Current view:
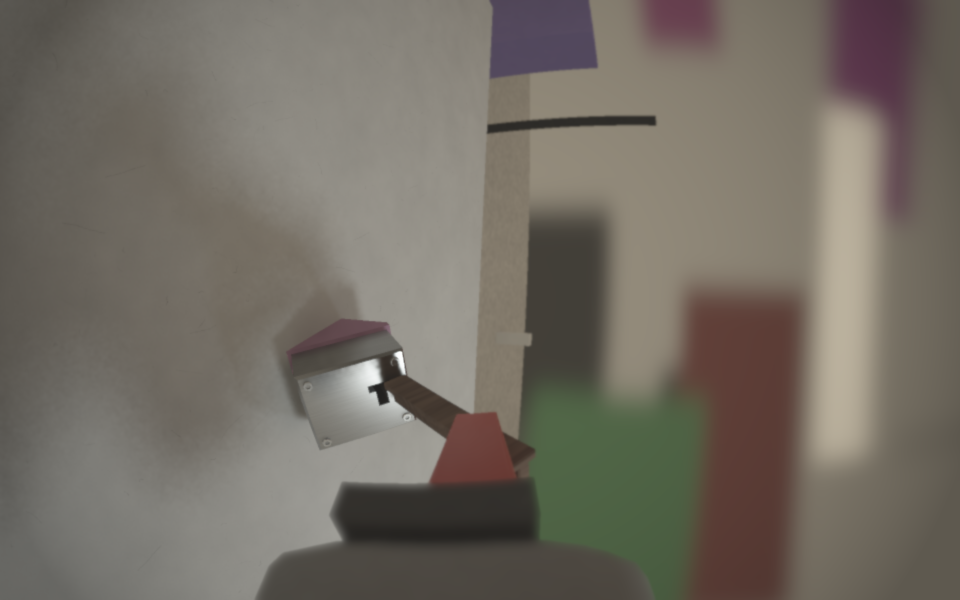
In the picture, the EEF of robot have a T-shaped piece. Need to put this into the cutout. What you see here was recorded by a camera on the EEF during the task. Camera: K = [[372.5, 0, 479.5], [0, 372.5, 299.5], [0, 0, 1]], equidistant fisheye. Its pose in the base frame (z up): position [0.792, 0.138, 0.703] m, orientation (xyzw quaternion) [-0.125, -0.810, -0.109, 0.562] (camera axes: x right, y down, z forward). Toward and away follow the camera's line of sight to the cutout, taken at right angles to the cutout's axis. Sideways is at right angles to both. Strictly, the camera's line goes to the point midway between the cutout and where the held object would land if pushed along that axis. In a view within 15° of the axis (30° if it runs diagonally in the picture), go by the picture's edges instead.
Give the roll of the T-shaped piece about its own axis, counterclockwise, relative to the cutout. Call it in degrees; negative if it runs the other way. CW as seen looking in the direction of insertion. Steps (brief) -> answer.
Across its tip, its midline runs from [386, 392] to [405, 384]
Matched to the cutout, that would run from [386, 392] to [405, 384]
So it's rolled about 0°
Final answer: 0
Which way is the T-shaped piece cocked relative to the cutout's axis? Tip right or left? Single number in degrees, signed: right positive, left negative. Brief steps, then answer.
Tip at [396, 388]
50 mm back along its center line: [454, 428]
If it were straight, that would be at [434, 442]
The difference has a component of 24.3 px right
At about 2.43 px/mm, that's 24.3 / 2.43 = 10.0 mm
Its back end leans asin(10.0 / 50) = 12° that way, so its tip points left
Final answer: -12
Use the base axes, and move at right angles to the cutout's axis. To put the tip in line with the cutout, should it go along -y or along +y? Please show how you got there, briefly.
Move right ≈ -7.5 mm, along [-0.72, -0.30, 0.62]
Move farther from the camera ≈ -1.0 mm, along [-0.23, 0.95, 0.20]
y: -7.5 × -0.3 + -1.0 × 0.95 = 1.3 mm
Final answer: +y
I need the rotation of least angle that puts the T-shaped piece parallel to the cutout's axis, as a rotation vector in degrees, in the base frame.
[-2, 11, 2]
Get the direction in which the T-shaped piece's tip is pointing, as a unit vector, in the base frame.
[-0.49, 0.04, -0.87]
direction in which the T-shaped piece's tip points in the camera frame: [-0.65, -0.15, 0.75]
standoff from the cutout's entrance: 1.5 mm
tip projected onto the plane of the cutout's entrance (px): [395, 387]
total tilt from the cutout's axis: 12 degrees
